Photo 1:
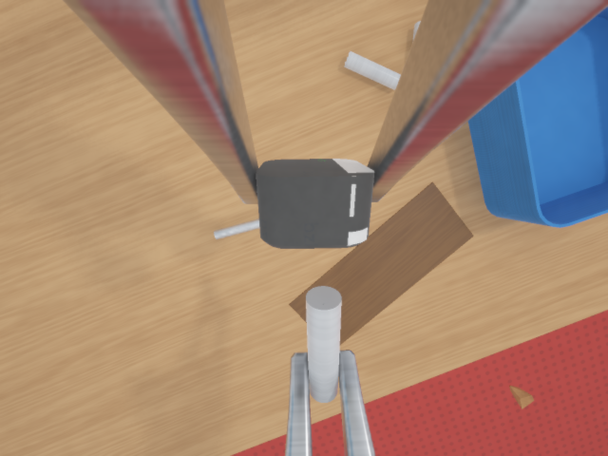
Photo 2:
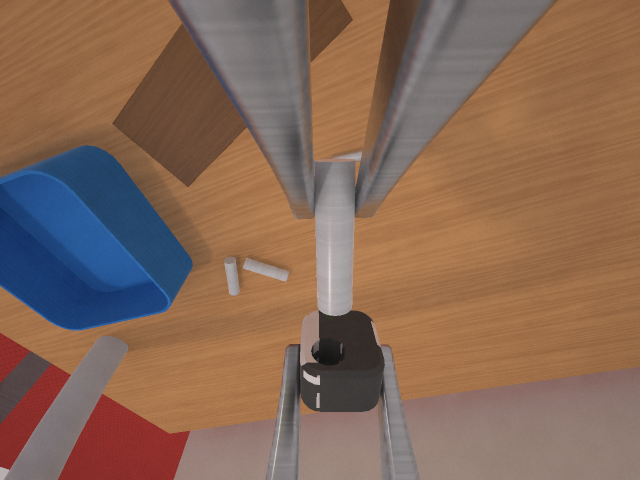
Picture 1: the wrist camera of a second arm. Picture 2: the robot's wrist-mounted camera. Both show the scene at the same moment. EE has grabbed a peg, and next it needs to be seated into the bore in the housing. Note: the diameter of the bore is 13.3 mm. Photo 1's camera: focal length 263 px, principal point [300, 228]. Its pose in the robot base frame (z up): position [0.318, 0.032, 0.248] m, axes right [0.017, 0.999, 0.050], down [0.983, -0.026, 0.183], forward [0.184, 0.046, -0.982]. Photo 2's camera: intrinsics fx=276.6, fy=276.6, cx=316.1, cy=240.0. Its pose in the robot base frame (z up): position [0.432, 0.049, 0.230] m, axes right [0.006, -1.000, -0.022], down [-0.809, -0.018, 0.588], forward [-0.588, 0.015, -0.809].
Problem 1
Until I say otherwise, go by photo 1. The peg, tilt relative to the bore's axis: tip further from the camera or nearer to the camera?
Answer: nearer
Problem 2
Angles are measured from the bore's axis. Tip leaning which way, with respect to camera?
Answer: Toward the camera.
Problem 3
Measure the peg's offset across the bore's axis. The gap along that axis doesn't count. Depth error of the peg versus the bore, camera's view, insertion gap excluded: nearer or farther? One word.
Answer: nearer
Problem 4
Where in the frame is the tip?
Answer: [323, 297]
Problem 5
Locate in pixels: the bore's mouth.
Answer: [330, 235]
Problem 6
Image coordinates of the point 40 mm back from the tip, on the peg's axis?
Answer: [323, 374]
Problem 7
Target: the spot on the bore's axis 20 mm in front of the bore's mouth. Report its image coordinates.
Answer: [328, 290]
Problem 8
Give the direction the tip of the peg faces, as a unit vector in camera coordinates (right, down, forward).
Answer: [-0.04, -0.90, -0.44]
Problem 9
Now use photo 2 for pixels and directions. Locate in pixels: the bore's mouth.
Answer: [328, 351]
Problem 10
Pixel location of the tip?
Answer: [334, 305]
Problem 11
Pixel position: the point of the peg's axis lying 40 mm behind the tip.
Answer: [334, 190]
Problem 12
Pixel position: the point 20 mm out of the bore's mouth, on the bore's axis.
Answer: [330, 309]
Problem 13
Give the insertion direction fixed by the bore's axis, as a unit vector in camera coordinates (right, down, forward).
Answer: [-0.01, 0.91, 0.42]
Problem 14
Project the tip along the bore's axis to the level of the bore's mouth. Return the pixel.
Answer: [332, 352]
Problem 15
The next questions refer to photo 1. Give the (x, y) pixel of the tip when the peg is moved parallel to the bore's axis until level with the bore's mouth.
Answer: [325, 236]
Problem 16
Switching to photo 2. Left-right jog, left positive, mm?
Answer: 1.6 mm
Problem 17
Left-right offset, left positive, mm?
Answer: -1.6 mm
